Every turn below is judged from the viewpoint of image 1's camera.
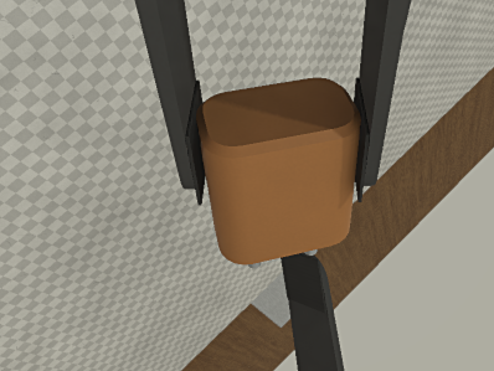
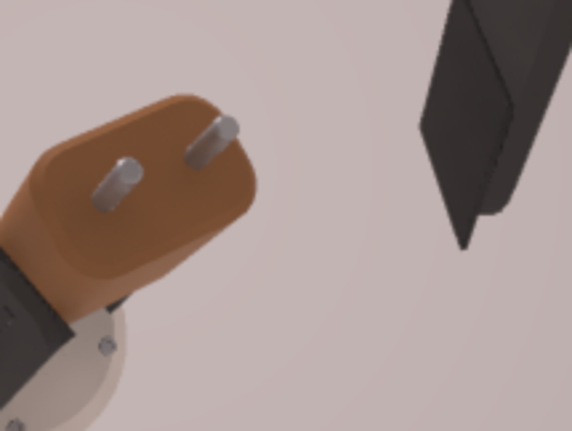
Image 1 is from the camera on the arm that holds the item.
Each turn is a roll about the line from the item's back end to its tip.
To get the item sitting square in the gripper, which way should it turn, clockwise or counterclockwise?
clockwise
